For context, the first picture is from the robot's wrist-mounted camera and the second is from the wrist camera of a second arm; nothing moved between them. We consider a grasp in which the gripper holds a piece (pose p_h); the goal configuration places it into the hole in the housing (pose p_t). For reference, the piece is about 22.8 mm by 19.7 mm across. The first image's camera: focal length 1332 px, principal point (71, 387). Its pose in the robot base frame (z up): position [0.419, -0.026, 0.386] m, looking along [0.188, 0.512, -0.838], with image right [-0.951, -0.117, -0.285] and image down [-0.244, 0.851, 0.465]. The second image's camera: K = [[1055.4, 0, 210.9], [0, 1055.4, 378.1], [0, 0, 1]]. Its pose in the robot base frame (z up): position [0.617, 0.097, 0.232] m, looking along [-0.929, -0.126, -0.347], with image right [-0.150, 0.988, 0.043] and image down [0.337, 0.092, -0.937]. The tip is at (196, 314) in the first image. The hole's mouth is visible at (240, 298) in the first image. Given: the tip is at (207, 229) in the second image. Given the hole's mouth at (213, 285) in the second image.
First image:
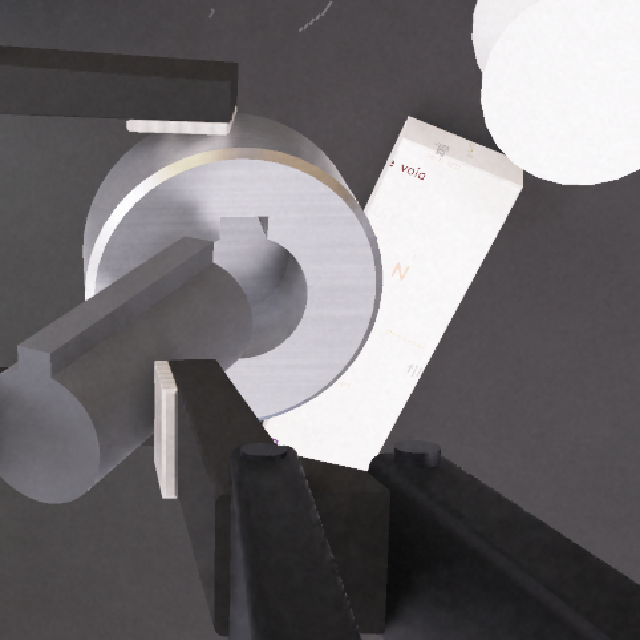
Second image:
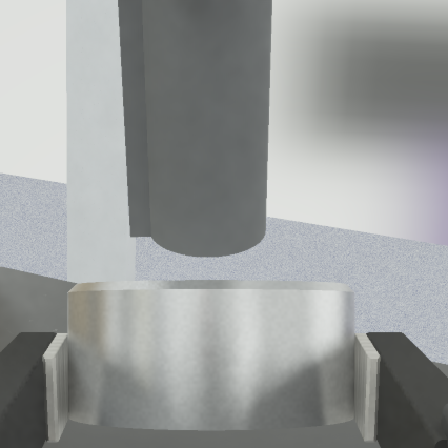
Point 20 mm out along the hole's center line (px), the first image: (256, 347)
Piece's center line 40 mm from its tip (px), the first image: (68, 413)
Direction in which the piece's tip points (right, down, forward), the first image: [0.52, -0.38, 0.77]
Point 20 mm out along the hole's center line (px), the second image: (213, 171)
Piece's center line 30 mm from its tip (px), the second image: (206, 52)
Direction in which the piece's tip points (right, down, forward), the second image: [0.00, 0.82, 0.57]
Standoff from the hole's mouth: 9 mm
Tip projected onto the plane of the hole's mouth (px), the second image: (207, 283)
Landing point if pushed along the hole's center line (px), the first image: (191, 293)

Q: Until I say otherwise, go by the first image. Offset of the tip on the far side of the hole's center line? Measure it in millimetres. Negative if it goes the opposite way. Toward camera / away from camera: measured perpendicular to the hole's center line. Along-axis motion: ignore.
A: -3

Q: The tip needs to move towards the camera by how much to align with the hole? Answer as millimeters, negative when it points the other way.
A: -3

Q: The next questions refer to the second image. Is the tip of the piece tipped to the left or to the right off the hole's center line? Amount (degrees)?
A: 0°
